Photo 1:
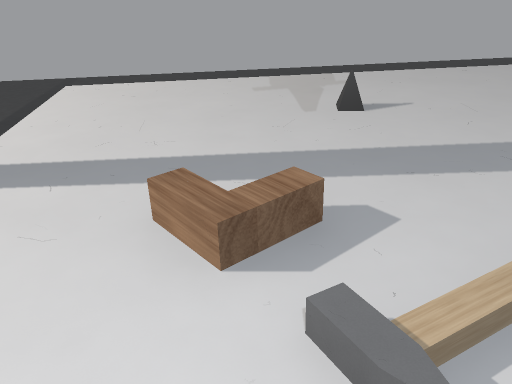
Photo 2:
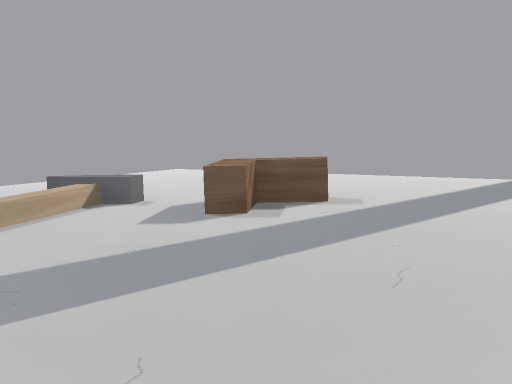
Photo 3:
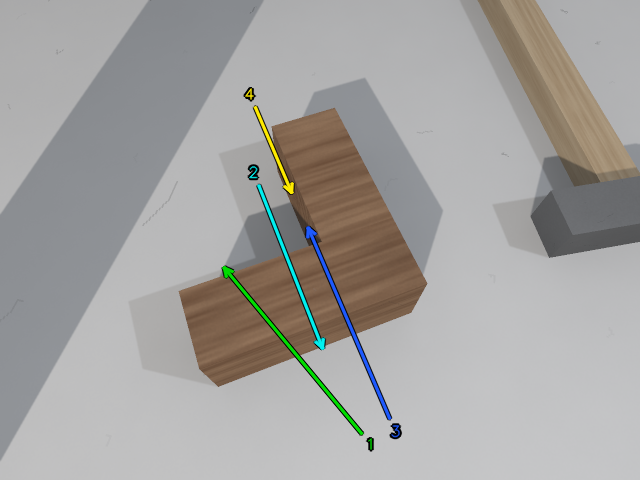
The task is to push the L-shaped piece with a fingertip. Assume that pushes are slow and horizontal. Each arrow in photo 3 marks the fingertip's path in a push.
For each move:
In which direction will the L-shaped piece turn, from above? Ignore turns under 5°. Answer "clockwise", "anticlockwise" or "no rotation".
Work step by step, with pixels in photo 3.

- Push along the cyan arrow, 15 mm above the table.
Center of mass: (315, 253)
Path: (258, 185) to (322, 348)
Looking along the push, its line passes 11 mm right of the center of mass.
Pushing on the right turns it counterclockwise.
Answer: anticlockwise
